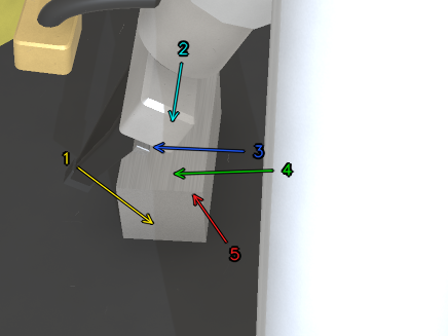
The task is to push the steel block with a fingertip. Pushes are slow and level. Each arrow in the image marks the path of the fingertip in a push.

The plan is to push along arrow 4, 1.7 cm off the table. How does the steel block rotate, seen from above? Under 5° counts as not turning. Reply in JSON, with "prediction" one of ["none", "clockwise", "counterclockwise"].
{"prediction": "clockwise"}
